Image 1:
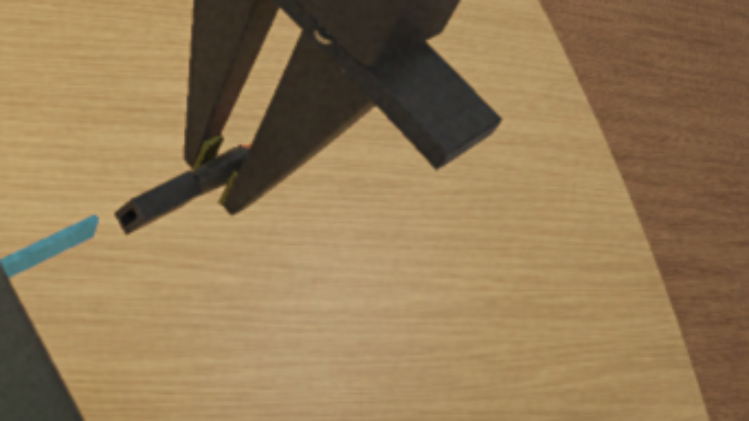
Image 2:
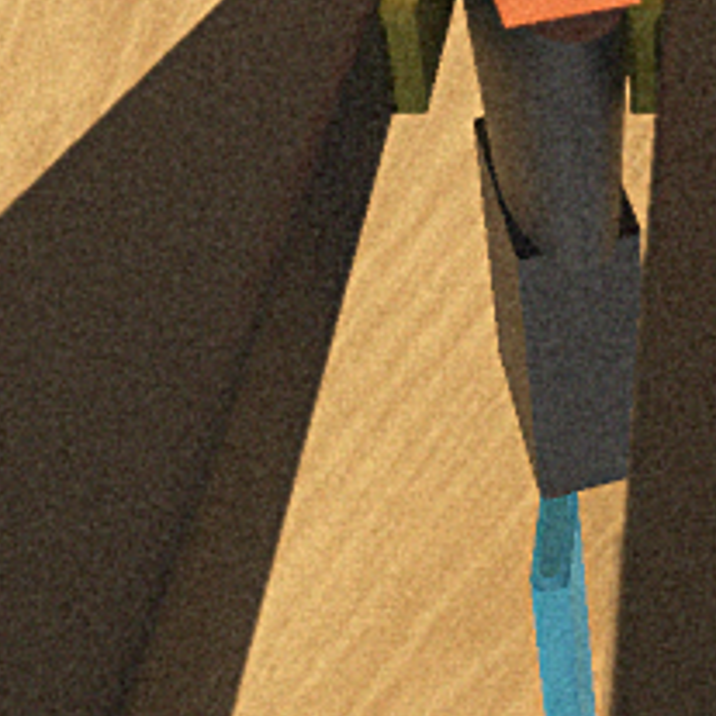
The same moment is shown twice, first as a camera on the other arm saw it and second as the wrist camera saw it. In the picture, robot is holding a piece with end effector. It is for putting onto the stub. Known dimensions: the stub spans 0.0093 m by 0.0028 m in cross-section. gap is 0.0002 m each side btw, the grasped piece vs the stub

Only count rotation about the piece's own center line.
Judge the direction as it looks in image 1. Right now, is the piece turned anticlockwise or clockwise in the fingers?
Clockwise
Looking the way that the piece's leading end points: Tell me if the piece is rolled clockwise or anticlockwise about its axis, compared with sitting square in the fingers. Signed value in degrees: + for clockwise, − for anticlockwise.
-18
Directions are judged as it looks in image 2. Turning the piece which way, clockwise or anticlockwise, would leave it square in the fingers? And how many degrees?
Clockwise, 18°
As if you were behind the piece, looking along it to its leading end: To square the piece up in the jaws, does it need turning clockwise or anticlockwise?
Clockwise
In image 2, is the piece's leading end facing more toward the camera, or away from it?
Away
